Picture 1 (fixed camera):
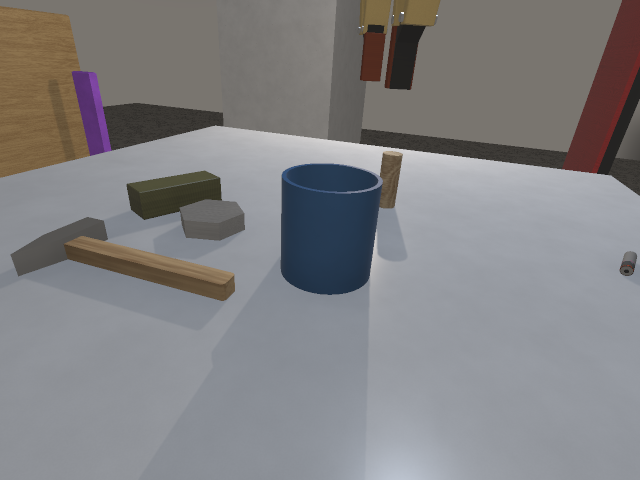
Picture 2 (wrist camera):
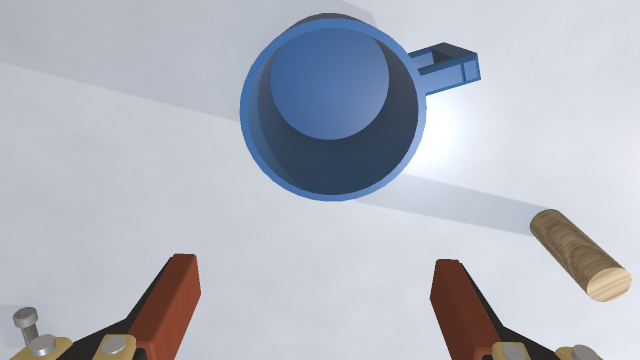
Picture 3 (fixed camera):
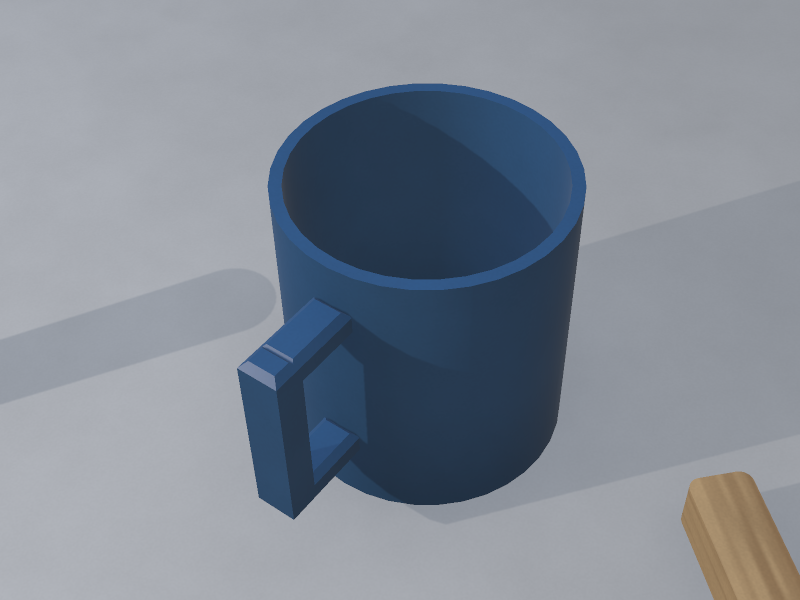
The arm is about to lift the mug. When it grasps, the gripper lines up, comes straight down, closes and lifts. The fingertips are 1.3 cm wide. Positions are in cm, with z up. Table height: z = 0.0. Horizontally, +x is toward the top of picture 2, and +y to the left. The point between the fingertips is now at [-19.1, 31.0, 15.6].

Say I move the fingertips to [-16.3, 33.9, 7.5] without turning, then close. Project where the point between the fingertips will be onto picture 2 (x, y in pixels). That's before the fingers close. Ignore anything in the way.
[255, 114]

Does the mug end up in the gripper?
Yes.

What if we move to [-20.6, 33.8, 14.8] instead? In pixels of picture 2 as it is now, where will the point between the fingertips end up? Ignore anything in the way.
[232, 297]

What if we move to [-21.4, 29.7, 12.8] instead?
[350, 280]
